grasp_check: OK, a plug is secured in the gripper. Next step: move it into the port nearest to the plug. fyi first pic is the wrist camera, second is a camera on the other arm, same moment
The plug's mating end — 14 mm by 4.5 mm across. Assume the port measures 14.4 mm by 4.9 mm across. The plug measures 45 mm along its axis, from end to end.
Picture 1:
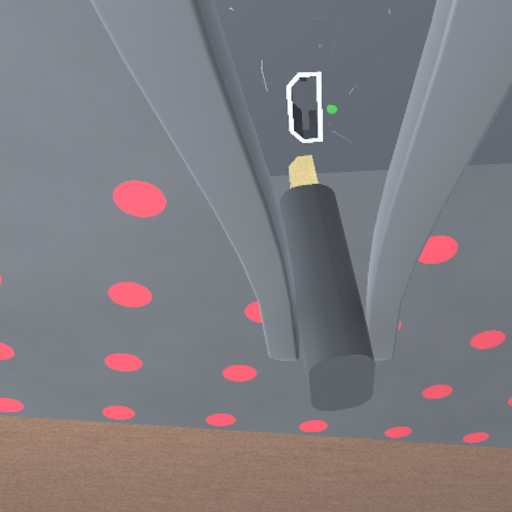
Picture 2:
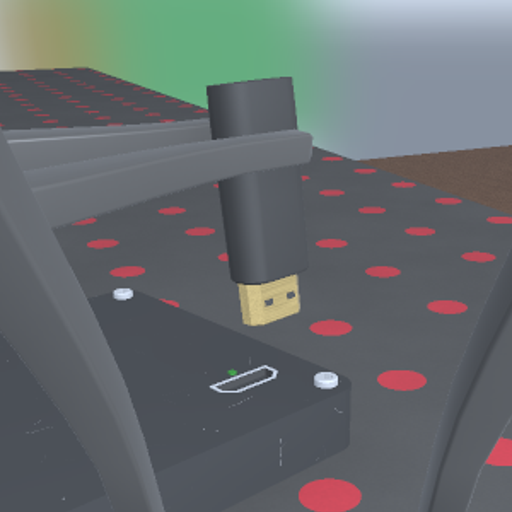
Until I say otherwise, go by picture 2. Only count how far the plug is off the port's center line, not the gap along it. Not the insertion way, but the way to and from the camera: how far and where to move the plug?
3 mm closer to the camera
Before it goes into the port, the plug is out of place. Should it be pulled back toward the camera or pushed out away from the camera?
Pulled back
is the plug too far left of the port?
no
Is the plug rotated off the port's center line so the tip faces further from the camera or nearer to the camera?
Nearer
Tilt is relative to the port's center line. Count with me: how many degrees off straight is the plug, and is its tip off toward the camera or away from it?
4 degrees, toward the camera.
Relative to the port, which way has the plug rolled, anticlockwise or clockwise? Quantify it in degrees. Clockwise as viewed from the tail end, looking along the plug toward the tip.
0 degrees
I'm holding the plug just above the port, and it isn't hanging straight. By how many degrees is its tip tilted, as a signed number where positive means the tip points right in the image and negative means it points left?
4°
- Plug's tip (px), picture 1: [301, 184]
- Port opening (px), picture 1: [305, 109]
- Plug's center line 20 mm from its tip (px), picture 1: [317, 262]
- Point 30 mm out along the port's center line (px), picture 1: [313, 223]
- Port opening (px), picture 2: [247, 380]
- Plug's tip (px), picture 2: [275, 317]
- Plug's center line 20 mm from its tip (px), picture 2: [264, 219]
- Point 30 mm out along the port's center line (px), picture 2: [240, 240]
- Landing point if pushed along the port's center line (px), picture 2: [276, 372]
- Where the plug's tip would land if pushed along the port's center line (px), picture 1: [298, 139]
